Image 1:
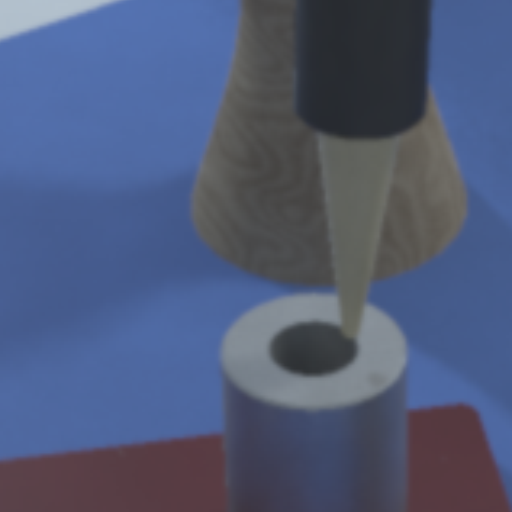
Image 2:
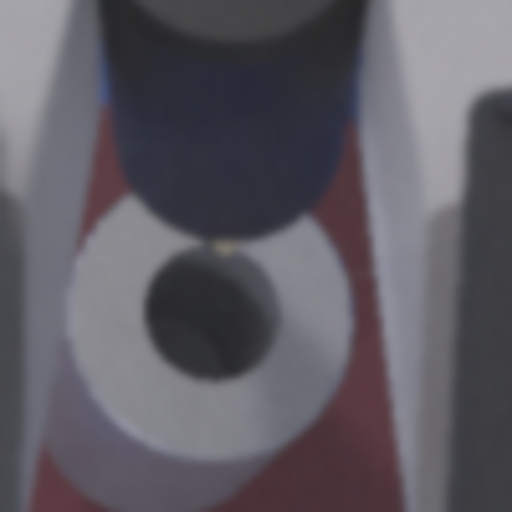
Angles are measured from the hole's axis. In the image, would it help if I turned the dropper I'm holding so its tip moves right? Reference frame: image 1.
Yes

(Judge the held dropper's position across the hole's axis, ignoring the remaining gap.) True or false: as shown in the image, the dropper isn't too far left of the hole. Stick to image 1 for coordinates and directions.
True

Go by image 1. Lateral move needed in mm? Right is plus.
-4.9 mm

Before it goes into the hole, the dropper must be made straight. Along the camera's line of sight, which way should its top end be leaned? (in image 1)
Toward the camera

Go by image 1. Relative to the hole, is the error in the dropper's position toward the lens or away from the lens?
Toward the lens

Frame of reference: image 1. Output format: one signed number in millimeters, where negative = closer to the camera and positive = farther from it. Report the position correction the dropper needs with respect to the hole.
2.1

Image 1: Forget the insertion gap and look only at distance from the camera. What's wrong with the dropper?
Too close to the camera.
